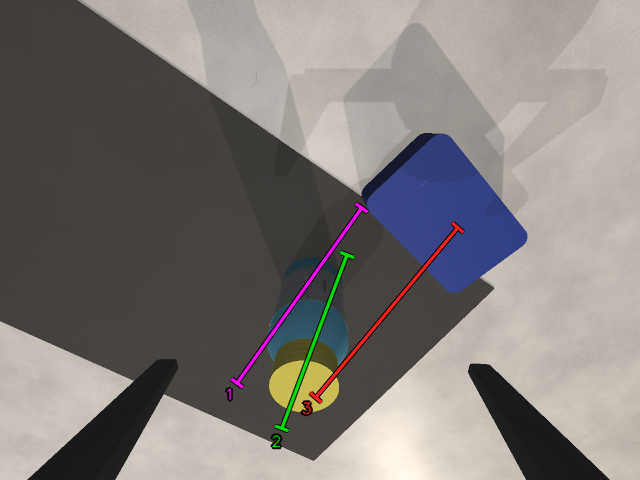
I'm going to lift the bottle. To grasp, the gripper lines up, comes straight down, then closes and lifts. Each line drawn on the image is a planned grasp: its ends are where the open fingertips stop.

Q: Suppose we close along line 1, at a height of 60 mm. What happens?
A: A finger catches its edge, and pushes it aside.
